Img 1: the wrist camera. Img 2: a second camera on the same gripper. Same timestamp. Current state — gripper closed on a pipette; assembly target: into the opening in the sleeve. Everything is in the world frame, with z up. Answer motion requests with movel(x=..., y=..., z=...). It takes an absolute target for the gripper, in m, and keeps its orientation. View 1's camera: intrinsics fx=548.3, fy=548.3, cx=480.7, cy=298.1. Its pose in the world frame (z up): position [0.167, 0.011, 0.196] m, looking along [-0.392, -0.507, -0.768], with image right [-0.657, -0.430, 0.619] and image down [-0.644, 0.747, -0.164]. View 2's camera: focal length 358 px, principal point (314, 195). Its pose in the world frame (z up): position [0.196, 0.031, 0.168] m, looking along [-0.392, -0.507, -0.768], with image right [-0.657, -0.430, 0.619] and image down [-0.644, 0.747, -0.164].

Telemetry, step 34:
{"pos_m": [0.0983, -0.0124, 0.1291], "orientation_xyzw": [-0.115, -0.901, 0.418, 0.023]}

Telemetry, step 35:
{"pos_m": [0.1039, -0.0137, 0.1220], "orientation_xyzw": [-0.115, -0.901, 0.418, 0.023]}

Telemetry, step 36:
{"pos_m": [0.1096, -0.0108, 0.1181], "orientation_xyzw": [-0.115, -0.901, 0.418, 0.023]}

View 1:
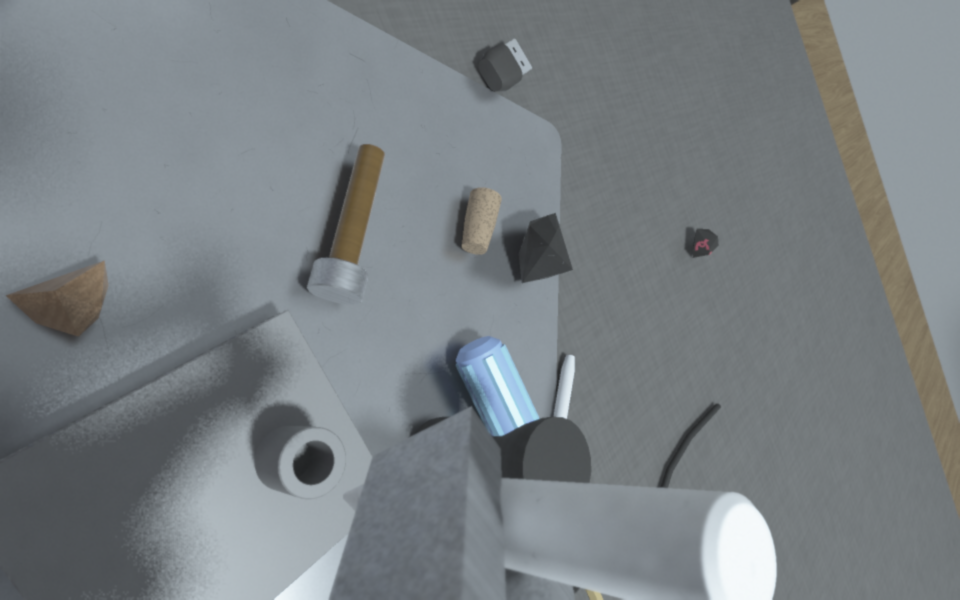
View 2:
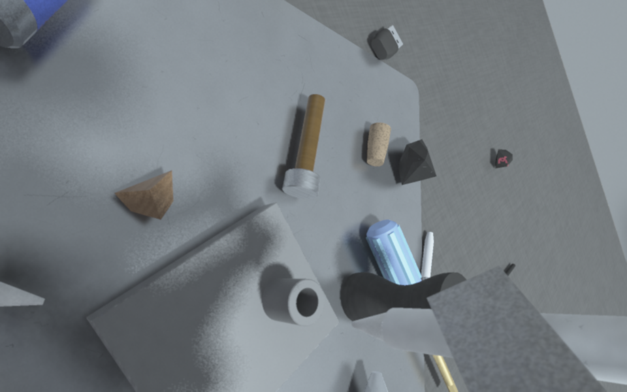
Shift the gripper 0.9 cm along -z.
movel(x=0.1096, y=-0.0108, z=0.1091)
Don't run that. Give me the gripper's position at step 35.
[0.1039, -0.0137, 0.1220]
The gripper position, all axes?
[0.1096, -0.0108, 0.1181]
